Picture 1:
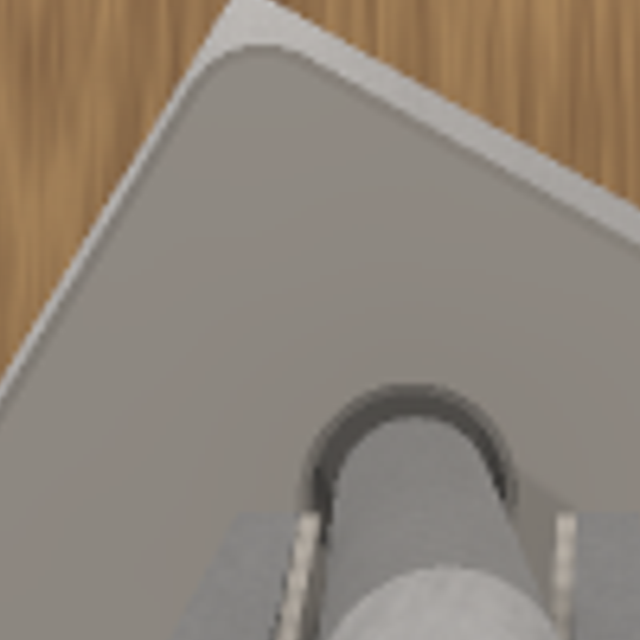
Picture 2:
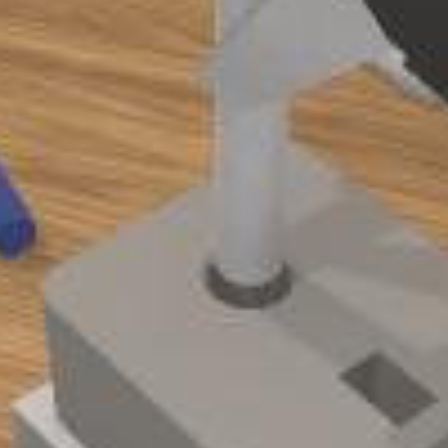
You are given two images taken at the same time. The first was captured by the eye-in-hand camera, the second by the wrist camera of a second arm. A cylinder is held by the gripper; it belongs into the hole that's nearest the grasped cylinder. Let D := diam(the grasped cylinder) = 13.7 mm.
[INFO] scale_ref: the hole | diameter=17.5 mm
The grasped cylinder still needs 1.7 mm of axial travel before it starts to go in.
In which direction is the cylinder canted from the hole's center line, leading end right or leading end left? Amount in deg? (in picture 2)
0 deg
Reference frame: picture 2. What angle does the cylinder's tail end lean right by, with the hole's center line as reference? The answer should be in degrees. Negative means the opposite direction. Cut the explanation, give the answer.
0
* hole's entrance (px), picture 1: (408, 495)
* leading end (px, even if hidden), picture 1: (413, 495)
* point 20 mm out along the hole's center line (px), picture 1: (412, 530)
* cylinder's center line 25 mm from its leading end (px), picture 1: (419, 541)
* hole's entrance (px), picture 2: (249, 275)
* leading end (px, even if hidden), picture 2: (249, 267)
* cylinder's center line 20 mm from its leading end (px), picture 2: (250, 195)
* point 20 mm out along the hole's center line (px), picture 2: (250, 203)
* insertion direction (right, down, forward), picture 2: [0.02, 0.68, 0.74]
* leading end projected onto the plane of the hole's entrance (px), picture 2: (249, 273)
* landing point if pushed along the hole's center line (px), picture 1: (412, 493)
